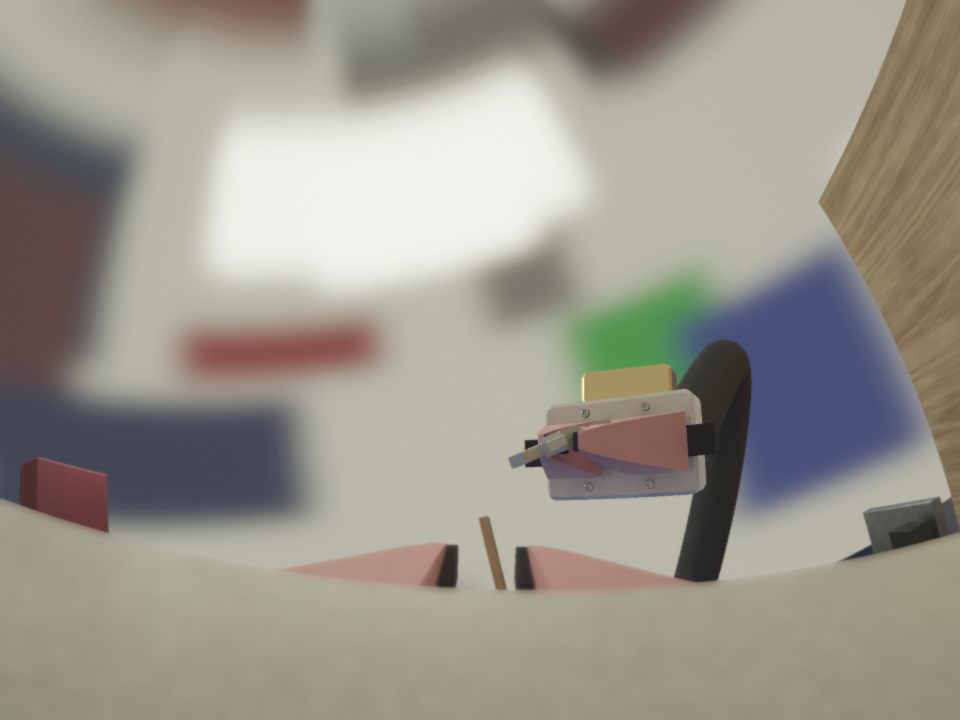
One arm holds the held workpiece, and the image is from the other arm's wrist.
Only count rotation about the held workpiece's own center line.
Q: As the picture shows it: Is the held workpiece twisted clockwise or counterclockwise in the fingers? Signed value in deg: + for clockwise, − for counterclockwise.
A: -15.4
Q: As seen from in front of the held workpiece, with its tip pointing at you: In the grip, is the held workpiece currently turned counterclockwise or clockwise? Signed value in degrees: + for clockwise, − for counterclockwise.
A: -15.4
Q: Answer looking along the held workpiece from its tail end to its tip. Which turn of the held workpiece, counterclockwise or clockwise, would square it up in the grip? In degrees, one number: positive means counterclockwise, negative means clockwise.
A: 15.4
